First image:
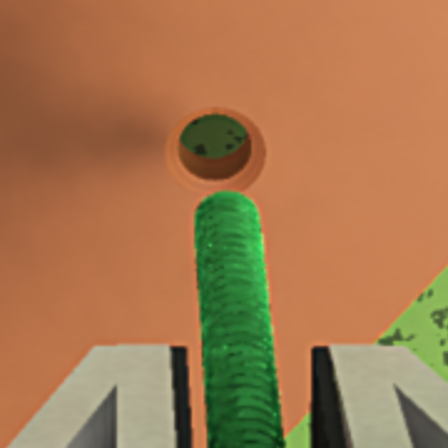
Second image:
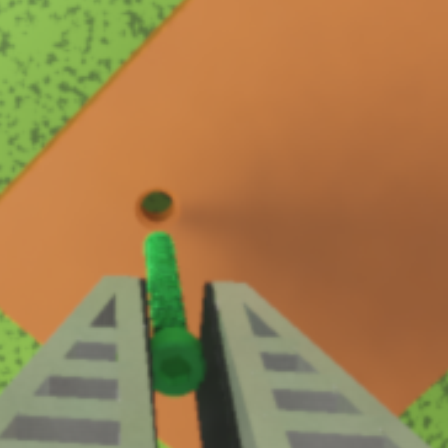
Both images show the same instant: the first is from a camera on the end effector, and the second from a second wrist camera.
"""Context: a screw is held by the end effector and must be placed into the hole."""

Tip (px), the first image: [226, 217]
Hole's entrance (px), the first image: [215, 153]
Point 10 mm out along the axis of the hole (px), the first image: [220, 215]
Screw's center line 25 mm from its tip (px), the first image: [244, 424]
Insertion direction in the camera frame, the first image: [0.01, -0.30, 0.95]
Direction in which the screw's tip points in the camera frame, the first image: [0.02, -0.34, 0.94]
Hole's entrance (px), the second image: [157, 209]
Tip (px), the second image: [159, 244]
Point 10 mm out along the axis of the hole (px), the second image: [160, 234]
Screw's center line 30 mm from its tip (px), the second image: [170, 336]
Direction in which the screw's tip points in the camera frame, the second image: [0.01, -0.19, 0.98]
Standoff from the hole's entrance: 11.9 mm
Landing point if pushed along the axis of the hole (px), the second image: [155, 213]
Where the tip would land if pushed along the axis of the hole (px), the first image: [219, 143]
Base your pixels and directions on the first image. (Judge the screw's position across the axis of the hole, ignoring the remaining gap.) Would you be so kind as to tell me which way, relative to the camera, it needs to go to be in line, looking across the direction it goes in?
Away from the camera
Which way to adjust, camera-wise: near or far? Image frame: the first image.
Far.
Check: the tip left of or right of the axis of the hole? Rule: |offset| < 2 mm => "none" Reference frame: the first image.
none
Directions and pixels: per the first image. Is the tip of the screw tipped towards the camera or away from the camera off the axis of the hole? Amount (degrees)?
Towards, 2 degrees
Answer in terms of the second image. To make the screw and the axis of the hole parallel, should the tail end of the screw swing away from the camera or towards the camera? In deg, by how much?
Away, 2 degrees
